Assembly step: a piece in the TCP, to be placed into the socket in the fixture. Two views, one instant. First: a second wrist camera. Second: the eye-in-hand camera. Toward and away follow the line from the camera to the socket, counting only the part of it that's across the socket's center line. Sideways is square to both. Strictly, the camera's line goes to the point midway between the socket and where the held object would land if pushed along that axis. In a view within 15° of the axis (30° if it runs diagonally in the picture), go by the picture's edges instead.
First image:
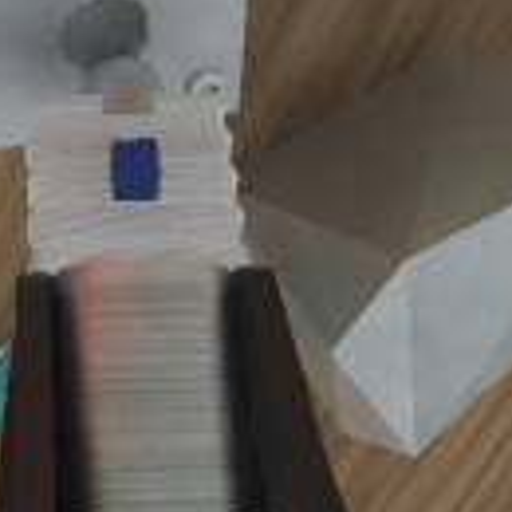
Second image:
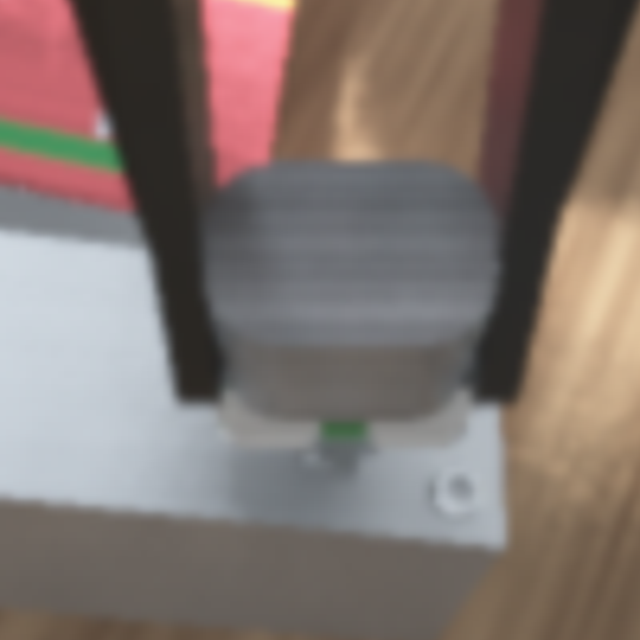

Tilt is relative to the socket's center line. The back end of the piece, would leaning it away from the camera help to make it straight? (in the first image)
No

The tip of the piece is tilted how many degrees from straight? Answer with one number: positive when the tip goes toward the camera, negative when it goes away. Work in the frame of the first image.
+12°

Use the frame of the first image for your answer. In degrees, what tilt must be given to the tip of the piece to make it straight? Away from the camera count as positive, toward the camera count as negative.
+12°

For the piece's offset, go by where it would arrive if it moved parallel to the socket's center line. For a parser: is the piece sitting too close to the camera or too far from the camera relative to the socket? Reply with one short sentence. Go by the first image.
It is too far from the camera.

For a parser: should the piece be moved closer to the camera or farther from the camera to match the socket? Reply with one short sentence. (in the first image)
It should be moved closer to the camera.

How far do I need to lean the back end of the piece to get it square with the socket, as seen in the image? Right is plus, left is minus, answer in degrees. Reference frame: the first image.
18°

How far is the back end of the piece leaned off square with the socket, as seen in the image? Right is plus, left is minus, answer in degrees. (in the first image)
-18°

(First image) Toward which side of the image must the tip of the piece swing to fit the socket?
Left
